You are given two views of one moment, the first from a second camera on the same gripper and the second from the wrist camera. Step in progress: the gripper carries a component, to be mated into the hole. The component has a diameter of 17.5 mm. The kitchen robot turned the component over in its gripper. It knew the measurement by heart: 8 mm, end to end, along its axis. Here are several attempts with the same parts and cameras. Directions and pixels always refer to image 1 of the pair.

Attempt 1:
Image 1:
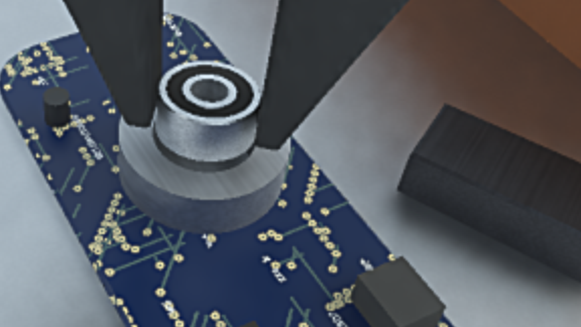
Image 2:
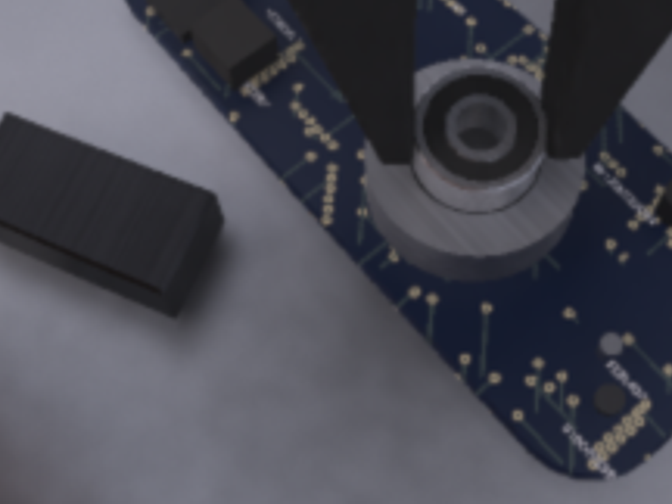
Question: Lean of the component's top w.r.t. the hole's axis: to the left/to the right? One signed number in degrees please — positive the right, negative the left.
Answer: 0
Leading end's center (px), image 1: (205, 127)
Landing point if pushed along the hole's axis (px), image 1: (204, 132)
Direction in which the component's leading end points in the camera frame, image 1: [-0.02, 0.78, 0.63]

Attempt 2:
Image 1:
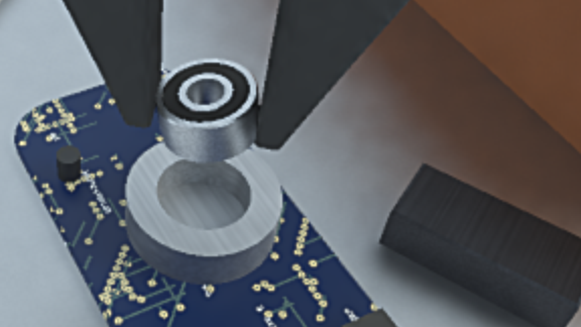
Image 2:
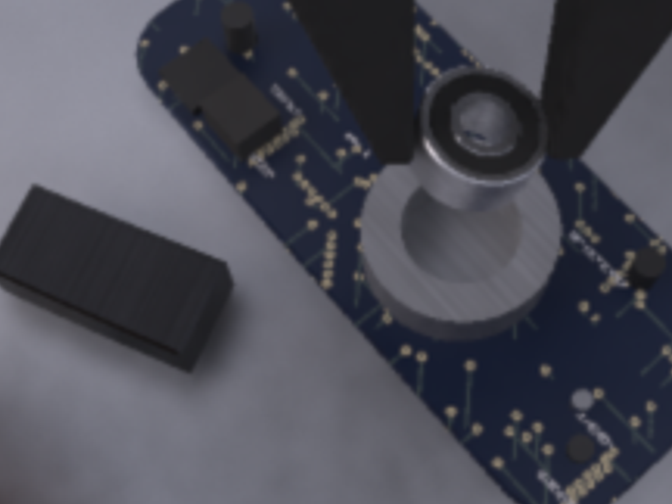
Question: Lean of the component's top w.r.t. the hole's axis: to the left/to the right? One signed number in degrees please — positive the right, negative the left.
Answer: -11
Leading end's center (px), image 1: (210, 125)
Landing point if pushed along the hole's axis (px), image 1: (201, 199)
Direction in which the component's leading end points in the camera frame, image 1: [0.18, 0.71, 0.68]

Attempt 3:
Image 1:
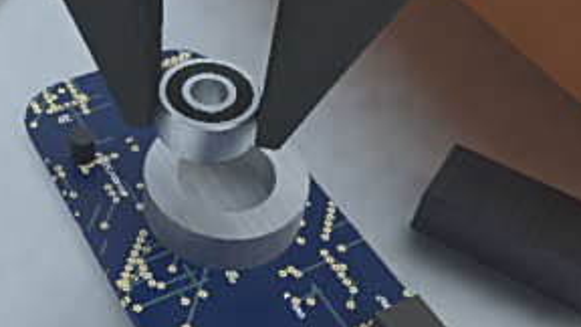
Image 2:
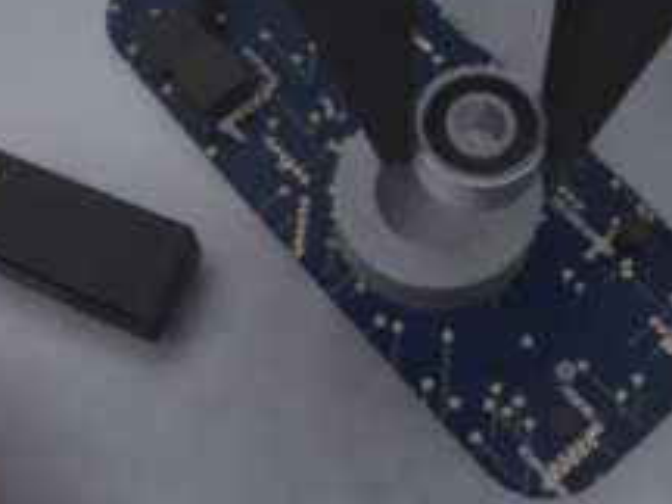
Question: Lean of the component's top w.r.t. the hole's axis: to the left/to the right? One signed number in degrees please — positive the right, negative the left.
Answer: 0
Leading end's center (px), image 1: (205, 125)
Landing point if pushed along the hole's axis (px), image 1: (200, 168)
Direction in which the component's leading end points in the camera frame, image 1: [0.00, 0.71, 0.71]

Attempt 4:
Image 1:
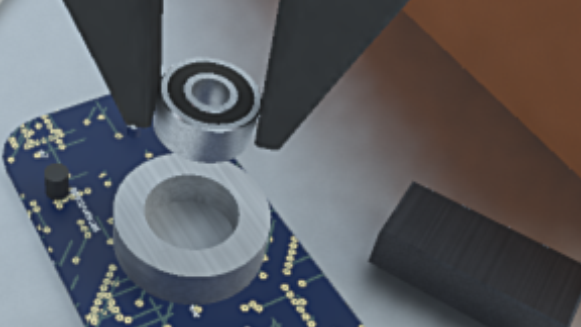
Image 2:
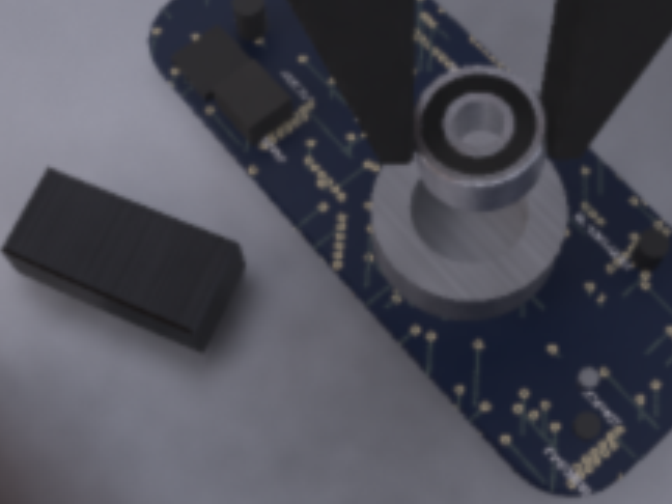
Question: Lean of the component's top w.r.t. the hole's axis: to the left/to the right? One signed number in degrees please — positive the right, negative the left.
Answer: 6
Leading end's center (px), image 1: (202, 124)
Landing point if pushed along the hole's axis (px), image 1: (193, 203)
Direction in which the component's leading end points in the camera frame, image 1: [-0.10, 0.68, 0.72]

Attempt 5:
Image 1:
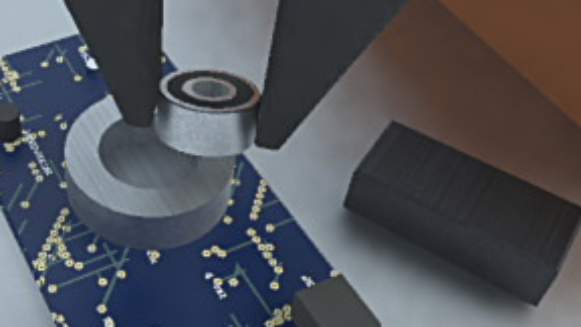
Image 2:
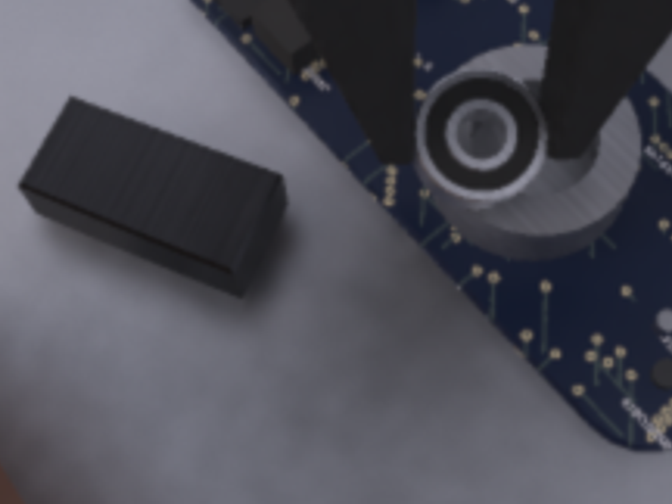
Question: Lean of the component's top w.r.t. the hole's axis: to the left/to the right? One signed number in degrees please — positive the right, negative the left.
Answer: 0
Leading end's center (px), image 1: (205, 131)
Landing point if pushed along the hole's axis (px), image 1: (203, 145)
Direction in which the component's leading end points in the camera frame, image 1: [-0.04, 0.89, 0.46]

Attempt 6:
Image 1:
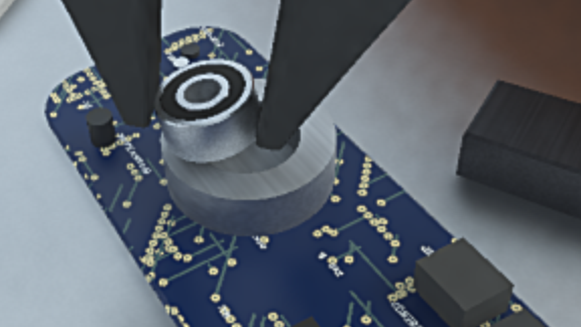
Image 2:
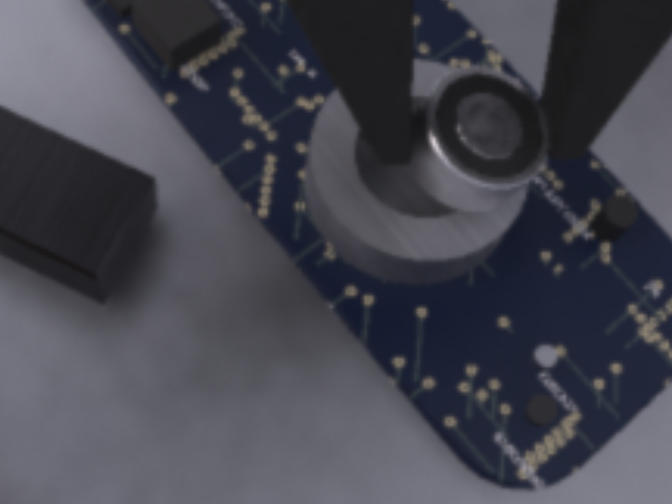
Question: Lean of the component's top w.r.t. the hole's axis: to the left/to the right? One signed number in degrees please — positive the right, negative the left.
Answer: -9
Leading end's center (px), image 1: (213, 126)
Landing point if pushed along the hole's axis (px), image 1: (214, 133)
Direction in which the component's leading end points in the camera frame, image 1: [0.31, 0.74, 0.60]
